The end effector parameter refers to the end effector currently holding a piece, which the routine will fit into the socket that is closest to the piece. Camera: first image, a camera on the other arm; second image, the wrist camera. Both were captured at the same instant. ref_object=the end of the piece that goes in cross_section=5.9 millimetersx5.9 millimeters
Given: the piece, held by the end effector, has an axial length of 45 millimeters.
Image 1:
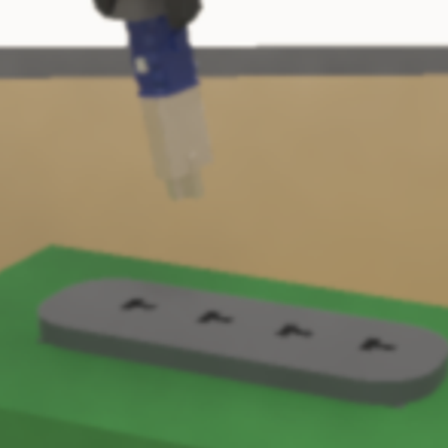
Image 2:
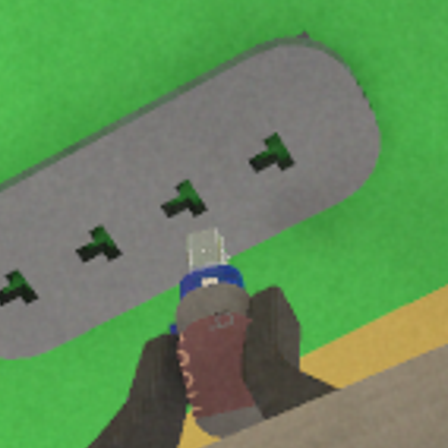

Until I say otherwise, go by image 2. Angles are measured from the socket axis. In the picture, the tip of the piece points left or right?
left

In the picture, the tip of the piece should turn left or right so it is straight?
right

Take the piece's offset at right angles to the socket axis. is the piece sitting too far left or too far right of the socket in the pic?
too far right

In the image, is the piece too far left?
No

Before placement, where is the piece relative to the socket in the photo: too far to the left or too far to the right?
It's too far to the right.

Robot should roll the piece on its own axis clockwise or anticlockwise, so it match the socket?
anticlockwise

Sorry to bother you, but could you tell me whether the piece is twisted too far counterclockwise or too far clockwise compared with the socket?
Clockwise

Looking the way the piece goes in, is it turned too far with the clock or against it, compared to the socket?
With it

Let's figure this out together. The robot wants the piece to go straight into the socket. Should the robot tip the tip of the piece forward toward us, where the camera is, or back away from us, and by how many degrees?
Forward toward us, 9 degrees.

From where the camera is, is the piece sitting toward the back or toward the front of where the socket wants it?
front

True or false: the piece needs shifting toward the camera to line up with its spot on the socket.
False

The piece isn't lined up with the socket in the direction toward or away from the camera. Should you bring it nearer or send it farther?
Farther
